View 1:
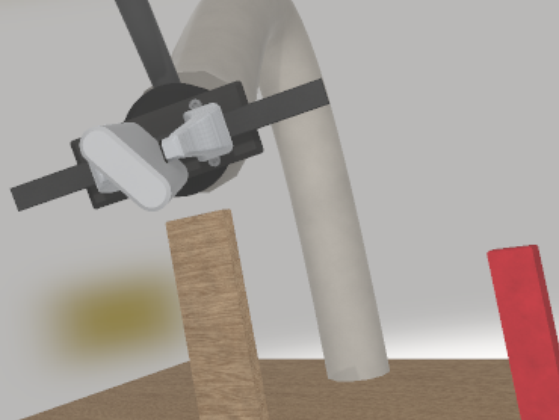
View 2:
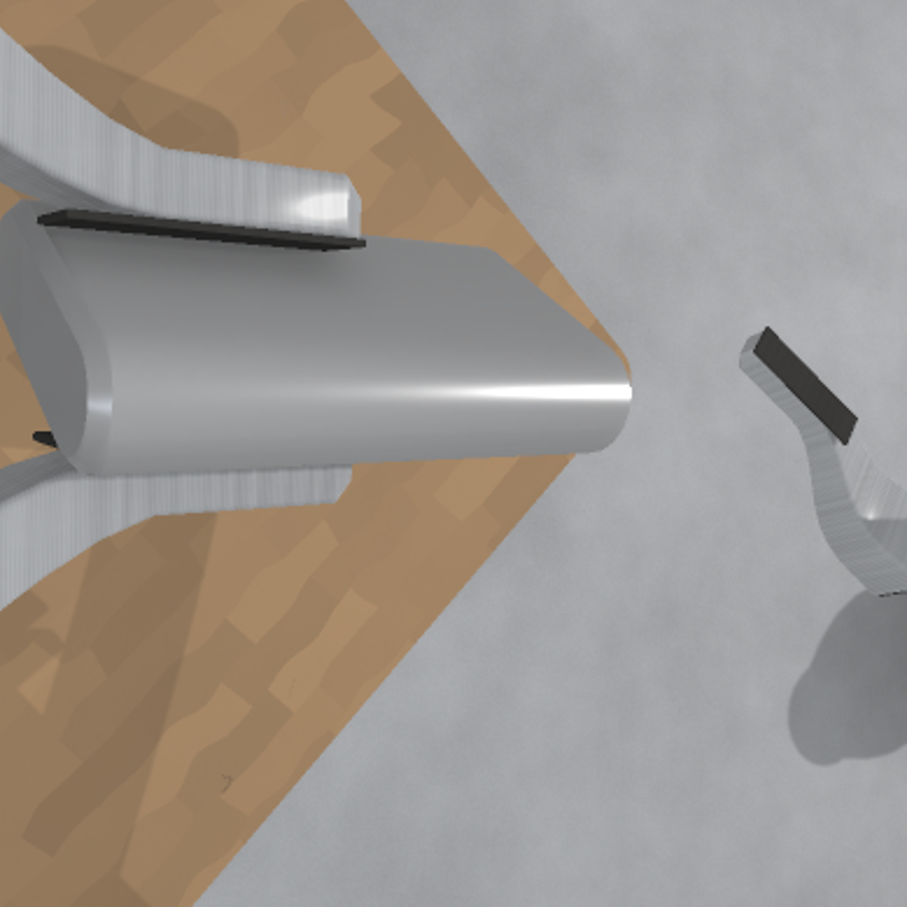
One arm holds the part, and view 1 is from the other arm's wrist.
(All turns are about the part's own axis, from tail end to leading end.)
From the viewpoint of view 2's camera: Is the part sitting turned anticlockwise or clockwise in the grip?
clockwise

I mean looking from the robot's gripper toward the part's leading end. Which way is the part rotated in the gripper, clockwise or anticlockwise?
clockwise

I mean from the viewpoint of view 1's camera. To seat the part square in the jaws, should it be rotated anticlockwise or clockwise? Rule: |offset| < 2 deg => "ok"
clockwise

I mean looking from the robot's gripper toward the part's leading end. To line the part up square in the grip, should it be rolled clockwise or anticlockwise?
anticlockwise
